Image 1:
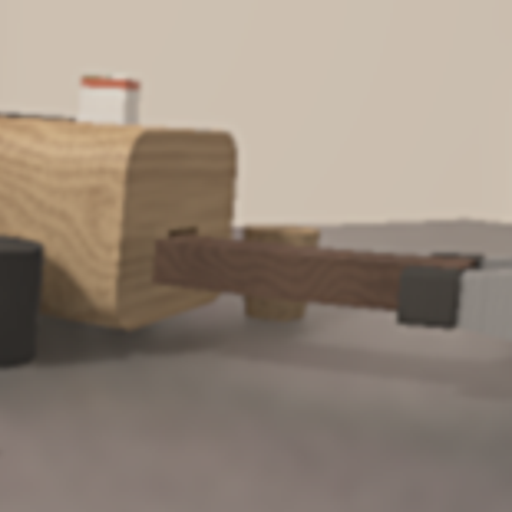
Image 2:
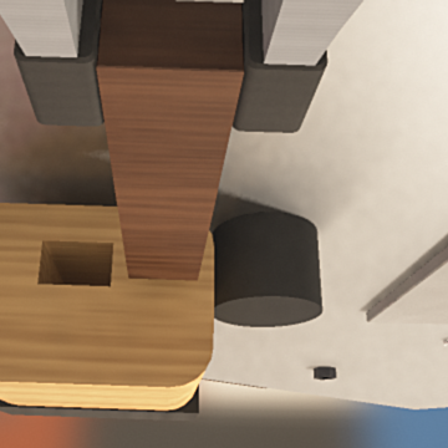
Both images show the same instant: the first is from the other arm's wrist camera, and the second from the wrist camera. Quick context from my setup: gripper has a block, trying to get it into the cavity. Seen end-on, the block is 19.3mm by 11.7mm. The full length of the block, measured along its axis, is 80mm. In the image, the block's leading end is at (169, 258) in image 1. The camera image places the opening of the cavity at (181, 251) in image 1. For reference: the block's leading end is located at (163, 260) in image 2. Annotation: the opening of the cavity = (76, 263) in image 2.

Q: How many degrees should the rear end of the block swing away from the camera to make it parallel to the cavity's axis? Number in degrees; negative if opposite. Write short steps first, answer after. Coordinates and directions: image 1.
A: If it were straight, the block would be seen about 66° from end-on
It's seen about 66° from end-on
Its rear end leans 66 - 66 = 0°
=> 0

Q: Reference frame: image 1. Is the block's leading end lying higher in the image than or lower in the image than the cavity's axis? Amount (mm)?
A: lower, 2.4 mm

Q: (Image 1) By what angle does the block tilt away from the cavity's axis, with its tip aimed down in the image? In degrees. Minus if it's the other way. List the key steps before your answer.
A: Tip at (169, 258)
50 mm back along its center line: (349, 277)
If it were straight, that would be at (349, 277)
The difference has a component of 0.0 px up in the image
At about 3.98 px/mm, that's 0.0 / 3.98 = 0.0 mm
Its rear end leans asin(0.0 / 50) = 0° that way
=> 0

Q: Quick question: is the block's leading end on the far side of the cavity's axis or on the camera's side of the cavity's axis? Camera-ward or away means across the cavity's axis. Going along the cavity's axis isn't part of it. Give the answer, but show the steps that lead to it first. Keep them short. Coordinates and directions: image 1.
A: Image 1: tip at (169, 258), cavity at (181, 251)
Image 2: tip at (163, 260), cavity at (76, 263)
Let g be the gap along the axis, d the offset away from image 1's camera, and s the offset downward in image 1
s ≈ 2.4 mm
In image 1 it looks -3.1 mm out along the axis: 0.92 g + 0.39 d = -3.1
In image 2 it looks 23.1 mm across the axis (right is positive): -0.84 d + 0.54 s = 23.1
Solving: g = 7.6 mm, d = -26.0 mm
=> camera's side
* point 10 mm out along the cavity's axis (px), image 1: (213, 255)
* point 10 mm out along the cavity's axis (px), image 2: (70, 249)
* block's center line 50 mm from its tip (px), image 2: (167, 160)
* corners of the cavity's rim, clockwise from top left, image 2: (42, 240), (113, 242), (110, 286), (37, 284)
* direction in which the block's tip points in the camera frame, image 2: [-0.01, 0.31, 0.95]
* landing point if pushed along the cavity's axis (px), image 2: (163, 270)
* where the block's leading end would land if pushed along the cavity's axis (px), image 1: (143, 255)
